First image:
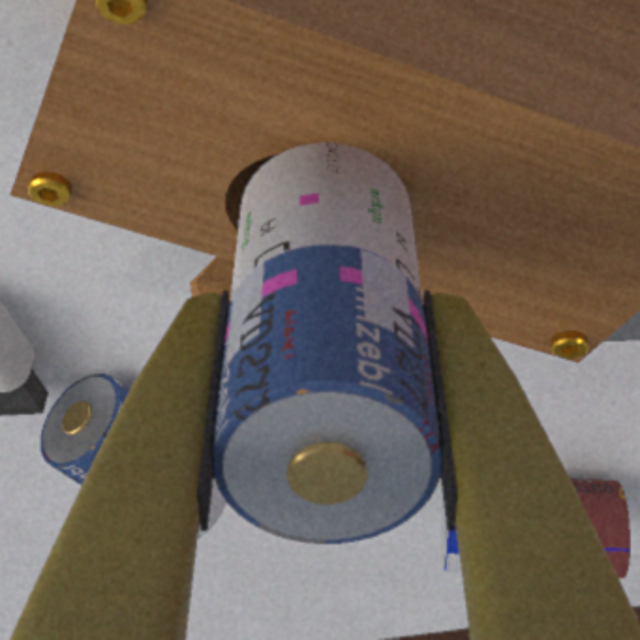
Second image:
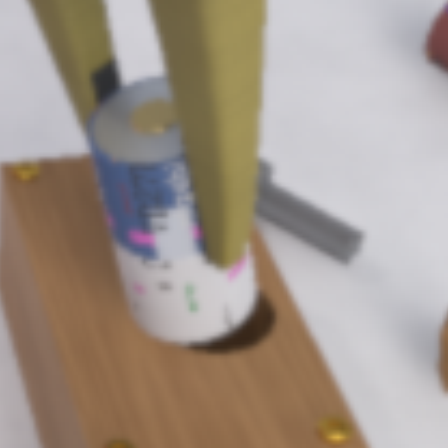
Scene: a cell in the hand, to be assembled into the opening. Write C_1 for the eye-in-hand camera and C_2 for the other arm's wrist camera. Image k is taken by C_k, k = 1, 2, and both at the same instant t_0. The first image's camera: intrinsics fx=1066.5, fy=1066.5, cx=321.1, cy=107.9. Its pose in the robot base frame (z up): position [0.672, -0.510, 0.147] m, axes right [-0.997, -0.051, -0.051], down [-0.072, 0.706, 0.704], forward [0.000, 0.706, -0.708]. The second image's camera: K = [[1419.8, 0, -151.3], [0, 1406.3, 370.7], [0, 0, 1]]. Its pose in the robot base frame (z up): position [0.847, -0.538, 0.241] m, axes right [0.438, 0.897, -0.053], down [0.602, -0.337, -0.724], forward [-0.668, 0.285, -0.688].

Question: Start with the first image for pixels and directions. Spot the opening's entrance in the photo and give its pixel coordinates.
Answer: (309, 208)

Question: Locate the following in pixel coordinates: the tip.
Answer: (325, 213)

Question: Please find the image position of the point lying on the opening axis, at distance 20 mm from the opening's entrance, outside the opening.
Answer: (300, 315)

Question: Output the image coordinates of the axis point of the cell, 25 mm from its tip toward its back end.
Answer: (326, 322)

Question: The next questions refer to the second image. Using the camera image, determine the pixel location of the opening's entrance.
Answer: (210, 311)

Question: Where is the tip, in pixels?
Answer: (192, 296)

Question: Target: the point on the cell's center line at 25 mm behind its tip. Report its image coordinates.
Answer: (174, 213)

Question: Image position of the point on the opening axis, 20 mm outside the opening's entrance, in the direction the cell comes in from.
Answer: (222, 237)

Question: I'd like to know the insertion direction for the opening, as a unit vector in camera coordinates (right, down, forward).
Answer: [0.05, 0.72, 0.69]

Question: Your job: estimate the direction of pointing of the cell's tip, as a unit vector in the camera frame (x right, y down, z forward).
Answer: [0.31, 0.63, 0.72]

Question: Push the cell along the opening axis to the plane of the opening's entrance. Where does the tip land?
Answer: (190, 309)

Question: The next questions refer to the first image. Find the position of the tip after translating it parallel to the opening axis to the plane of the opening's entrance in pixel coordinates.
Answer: (326, 196)

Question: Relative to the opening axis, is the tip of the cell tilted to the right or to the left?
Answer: left

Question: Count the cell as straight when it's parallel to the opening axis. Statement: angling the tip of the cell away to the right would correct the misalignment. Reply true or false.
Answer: true

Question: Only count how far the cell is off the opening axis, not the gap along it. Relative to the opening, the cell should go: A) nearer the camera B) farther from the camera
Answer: B

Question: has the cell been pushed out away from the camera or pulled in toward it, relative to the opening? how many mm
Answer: pulled in toward the camera, 3.2 mm

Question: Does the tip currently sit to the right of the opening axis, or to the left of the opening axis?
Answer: right

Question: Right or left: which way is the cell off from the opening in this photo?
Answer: It's off to the right.

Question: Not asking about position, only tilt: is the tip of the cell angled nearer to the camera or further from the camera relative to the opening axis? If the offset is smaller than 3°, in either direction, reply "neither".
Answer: further

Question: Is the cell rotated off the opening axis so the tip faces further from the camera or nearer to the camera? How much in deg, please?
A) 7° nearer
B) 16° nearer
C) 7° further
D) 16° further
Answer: D

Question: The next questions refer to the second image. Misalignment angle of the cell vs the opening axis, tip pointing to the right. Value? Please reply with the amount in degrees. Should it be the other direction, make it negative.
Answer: +13

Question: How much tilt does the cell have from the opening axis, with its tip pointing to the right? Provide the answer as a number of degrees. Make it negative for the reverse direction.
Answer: +13
